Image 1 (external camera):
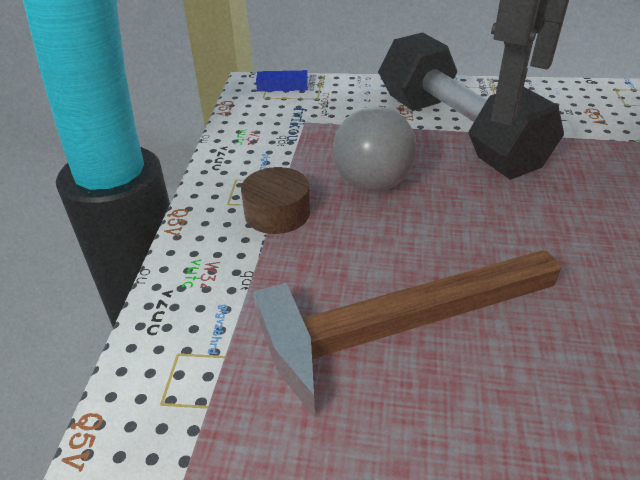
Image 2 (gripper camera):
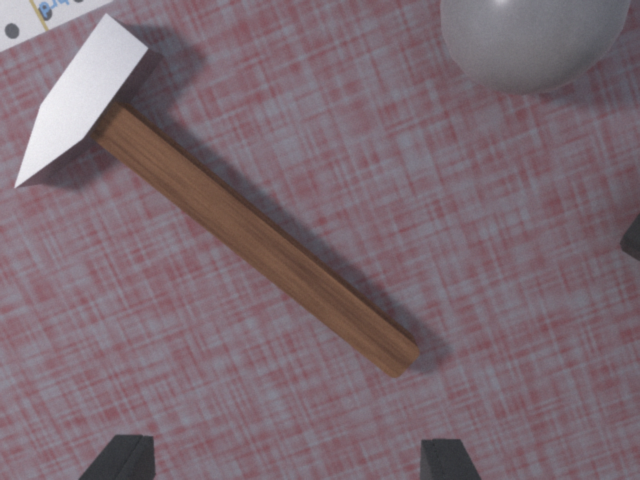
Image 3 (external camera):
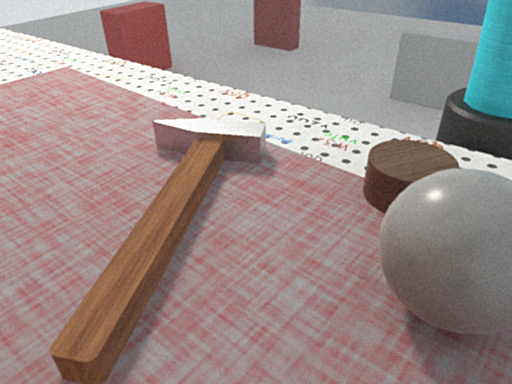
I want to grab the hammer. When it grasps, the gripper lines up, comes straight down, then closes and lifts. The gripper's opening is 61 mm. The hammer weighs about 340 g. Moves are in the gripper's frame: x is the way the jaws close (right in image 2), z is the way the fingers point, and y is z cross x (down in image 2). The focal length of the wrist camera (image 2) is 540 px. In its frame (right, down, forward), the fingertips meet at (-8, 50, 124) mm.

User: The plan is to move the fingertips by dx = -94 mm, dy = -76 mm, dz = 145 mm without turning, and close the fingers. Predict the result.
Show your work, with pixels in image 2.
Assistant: Open fingertips: (48, 130) and (176, 130)
Their height above the table: 14 mm
Way in: a finger hits the hammer at (38, 139).
Answer: A finger hits the hammer on the way in.

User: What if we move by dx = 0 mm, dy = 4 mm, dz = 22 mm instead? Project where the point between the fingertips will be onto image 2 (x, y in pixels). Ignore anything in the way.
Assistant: (293, 422)

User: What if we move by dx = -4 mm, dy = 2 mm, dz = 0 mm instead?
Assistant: (271, 464)
